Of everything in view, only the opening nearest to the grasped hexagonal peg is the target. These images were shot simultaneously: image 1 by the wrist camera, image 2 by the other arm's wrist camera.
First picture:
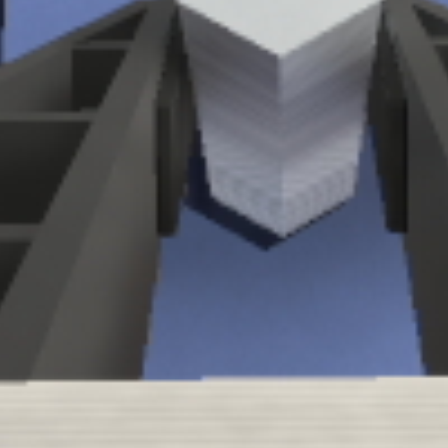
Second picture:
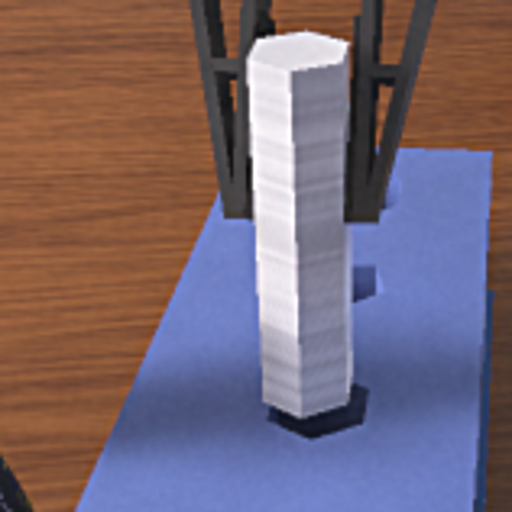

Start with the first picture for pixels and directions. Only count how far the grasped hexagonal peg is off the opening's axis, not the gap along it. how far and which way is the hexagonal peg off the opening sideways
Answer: 1.7 mm right
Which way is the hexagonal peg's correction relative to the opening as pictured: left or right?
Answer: Left
